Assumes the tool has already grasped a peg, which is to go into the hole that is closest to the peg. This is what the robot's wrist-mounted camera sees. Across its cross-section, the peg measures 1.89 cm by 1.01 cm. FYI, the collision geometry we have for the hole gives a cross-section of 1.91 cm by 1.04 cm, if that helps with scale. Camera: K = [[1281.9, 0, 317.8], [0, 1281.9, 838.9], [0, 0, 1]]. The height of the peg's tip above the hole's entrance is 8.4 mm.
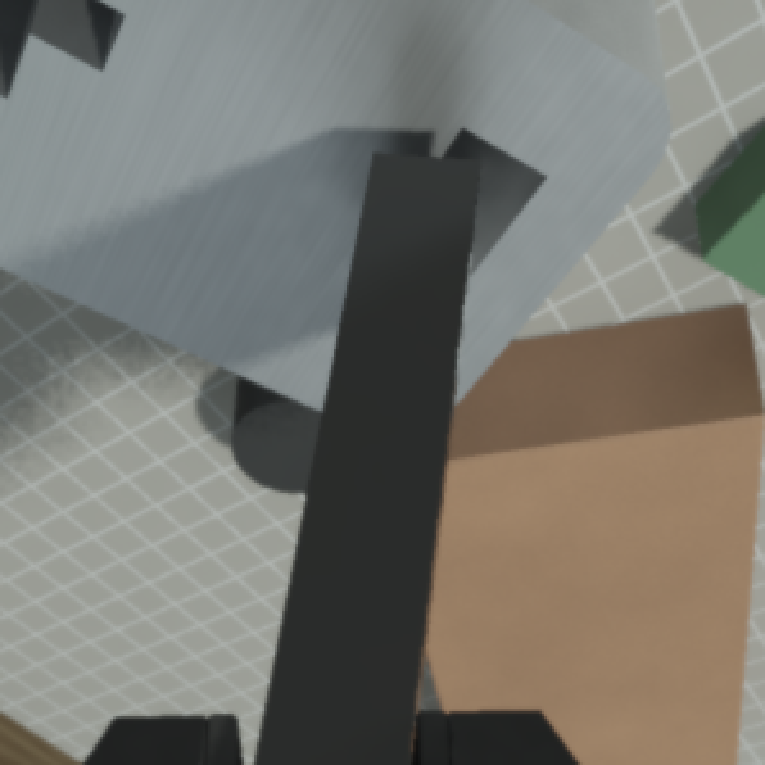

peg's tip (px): (421, 248)
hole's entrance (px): (451, 226)
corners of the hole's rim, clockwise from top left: (462, 126), (548, 176), (442, 313), (363, 272)
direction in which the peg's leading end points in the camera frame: [0.13, -0.85, 0.51]
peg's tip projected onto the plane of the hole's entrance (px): (421, 194)
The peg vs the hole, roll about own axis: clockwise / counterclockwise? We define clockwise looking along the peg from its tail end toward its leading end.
counterclockwise
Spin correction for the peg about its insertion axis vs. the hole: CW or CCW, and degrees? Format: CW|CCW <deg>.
CW 29.3
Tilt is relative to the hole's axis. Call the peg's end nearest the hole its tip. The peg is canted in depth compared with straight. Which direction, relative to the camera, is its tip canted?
Away from the camera
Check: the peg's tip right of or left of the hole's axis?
left
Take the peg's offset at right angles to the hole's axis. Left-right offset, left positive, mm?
3.1 mm
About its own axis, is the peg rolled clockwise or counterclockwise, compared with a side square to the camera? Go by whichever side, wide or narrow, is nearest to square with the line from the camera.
counterclockwise
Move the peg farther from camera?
Yes
